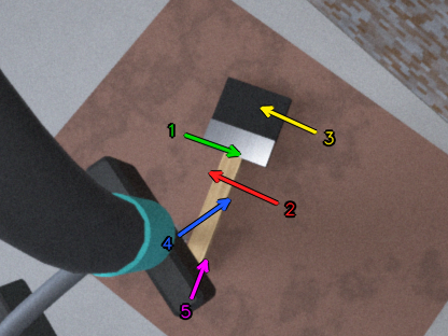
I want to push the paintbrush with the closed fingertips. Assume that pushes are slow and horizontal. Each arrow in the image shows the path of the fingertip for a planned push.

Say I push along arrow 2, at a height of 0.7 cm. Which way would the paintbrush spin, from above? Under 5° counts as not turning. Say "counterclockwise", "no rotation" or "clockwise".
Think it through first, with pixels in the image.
The push goes from [276, 203] to [211, 173].
In the image, it goes mostly left.
The center of mass is at [235, 153].
The push's line passes below the center of mass.
Pushing left, below the center of mass, turns it clockwise.
Answer: clockwise
